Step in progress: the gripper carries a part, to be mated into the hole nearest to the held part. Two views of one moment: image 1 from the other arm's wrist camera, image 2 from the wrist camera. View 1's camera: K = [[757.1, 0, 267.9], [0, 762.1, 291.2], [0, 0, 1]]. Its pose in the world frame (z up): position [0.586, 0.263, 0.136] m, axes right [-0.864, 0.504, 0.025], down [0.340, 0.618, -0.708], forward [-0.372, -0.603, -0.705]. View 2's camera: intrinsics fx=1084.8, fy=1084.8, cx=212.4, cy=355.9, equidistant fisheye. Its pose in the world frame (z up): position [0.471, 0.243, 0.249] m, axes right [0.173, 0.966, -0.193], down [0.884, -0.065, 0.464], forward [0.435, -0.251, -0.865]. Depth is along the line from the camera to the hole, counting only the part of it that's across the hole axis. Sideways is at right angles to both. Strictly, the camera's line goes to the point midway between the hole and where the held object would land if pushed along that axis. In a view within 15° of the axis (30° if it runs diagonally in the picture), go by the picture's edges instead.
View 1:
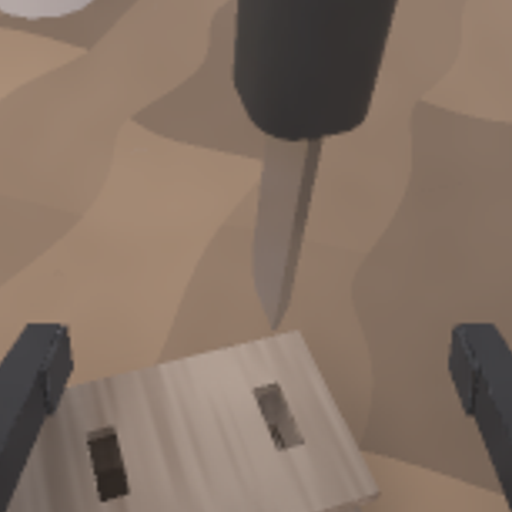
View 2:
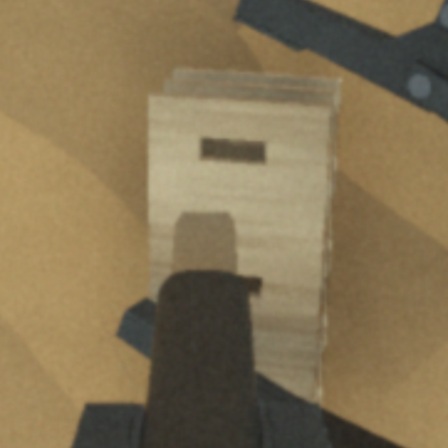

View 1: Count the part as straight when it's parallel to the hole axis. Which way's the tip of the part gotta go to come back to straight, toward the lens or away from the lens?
Toward

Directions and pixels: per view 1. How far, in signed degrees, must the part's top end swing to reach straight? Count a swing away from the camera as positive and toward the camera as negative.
+10°

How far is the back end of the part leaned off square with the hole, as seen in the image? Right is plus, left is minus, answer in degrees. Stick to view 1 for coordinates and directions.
4°

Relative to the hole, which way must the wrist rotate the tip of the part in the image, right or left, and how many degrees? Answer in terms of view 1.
Right, 4 degrees
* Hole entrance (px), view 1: [277, 415]
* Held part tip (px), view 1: [265, 306]
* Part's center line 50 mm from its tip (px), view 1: [305, 61]
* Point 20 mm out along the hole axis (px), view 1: [281, 348]
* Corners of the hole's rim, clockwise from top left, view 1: [251, 388], [277, 382], [305, 443], [277, 451]
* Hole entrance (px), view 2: [232, 151]
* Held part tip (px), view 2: [205, 213]
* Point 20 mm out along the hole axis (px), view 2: [216, 178]
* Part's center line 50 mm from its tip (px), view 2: [203, 321]
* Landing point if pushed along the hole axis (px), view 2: [233, 165]
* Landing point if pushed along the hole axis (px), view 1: [261, 420]
